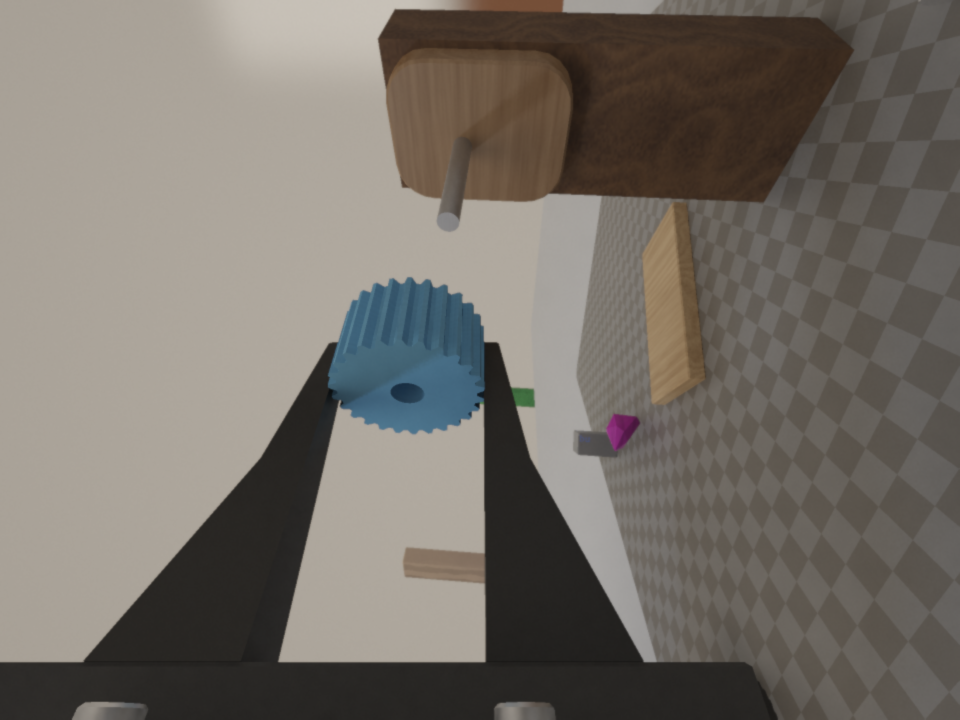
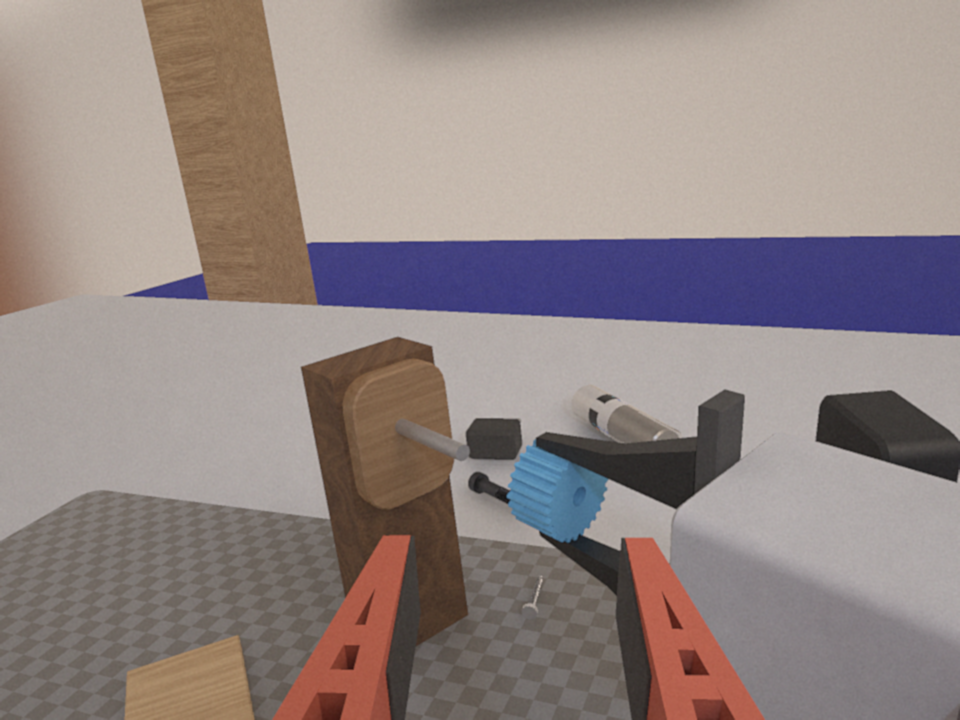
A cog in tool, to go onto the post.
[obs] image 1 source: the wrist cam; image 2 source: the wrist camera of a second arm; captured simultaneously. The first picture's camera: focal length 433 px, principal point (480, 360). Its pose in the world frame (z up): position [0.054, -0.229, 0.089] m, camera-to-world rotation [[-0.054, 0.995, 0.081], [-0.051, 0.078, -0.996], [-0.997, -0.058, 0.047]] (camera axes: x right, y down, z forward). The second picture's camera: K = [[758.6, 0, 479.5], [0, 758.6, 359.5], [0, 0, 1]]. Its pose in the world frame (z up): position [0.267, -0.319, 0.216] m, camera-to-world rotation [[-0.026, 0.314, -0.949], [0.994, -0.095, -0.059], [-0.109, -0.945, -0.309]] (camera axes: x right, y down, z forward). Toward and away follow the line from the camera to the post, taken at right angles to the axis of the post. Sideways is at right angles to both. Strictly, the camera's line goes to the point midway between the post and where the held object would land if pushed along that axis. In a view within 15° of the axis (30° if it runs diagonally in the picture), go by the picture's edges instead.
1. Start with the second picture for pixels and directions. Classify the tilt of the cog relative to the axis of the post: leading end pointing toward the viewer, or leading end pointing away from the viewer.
Toward

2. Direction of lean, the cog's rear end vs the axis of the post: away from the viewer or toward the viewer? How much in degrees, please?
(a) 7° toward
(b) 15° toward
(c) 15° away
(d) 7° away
d

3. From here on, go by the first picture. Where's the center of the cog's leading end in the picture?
(415, 331)

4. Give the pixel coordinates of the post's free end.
(447, 222)

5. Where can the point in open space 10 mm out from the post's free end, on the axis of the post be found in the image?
(443, 247)

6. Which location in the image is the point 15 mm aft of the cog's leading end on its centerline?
(408, 389)

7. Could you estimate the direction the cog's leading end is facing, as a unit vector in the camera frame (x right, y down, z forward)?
[0.00, -0.75, 0.66]

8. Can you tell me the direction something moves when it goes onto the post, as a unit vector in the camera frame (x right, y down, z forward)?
[0.07, -0.80, 0.59]

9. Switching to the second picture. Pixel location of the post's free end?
(462, 452)

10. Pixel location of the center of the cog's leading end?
(538, 478)

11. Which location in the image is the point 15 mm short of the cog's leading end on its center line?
(577, 495)

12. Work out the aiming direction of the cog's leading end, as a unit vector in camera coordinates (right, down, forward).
[-0.70, -0.22, 0.68]

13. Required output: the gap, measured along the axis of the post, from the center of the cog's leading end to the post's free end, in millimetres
37.8 mm

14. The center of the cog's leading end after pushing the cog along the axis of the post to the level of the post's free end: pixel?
(463, 446)

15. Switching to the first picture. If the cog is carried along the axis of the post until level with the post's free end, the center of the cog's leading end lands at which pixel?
(439, 219)
